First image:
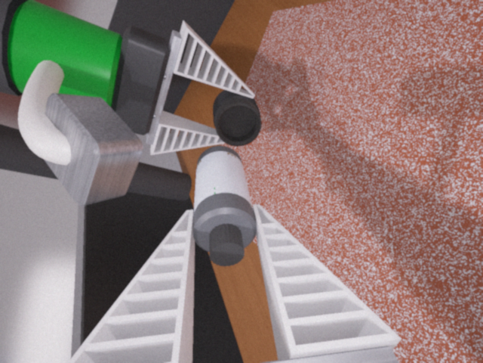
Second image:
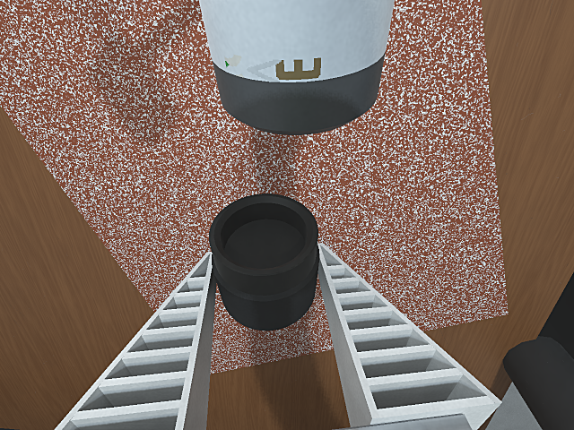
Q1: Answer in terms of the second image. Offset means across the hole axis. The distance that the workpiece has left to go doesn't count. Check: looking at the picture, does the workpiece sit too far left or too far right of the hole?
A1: Too far right
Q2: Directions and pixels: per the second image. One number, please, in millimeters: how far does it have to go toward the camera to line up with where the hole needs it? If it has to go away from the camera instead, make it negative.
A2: -16 mm
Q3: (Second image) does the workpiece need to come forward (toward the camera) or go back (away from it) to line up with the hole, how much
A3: back, 16 mm
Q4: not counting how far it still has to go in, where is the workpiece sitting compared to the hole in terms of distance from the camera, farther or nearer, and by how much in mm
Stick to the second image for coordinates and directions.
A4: nearer, 16 mm
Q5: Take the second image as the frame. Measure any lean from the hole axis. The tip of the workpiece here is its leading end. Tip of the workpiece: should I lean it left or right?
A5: Left.
